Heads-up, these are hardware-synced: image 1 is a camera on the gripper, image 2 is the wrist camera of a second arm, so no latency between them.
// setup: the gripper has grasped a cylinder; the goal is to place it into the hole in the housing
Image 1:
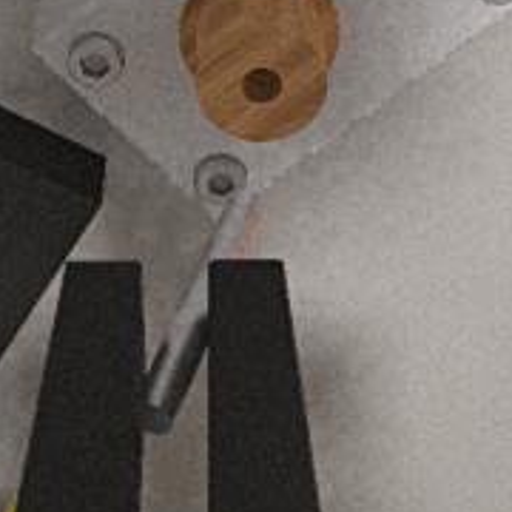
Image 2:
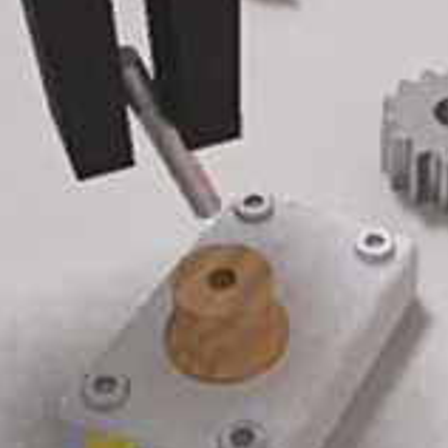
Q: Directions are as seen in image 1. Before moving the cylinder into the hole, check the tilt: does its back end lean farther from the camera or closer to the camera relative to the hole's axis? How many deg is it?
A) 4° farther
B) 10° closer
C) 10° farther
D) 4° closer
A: A
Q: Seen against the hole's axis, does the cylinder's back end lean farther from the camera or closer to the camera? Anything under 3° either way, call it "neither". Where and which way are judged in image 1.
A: Farther
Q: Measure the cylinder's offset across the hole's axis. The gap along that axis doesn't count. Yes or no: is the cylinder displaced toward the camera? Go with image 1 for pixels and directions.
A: No
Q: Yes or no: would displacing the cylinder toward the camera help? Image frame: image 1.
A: Yes
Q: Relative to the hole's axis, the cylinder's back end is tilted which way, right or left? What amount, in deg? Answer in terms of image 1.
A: 17° left
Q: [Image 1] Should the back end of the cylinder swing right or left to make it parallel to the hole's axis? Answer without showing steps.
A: Right
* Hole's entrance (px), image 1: (261, 85)
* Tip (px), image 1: (245, 208)
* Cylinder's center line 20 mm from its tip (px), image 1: (186, 339)
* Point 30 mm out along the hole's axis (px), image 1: (269, 249)
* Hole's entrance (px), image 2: (222, 278)
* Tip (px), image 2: (207, 206)
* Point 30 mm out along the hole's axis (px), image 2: (206, 117)
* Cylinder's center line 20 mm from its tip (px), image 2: (153, 114)
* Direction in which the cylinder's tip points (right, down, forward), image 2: [0.18, 0.64, 0.75]
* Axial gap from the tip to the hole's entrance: 18 mm
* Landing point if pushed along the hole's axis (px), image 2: (216, 300)
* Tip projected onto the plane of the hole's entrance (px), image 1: (242, 114)
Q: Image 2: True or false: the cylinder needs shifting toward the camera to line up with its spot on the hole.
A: False
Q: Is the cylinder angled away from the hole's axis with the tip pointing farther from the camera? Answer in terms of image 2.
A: Yes
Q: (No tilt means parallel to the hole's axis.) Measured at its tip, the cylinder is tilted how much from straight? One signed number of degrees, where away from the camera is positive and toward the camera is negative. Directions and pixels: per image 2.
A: +9°
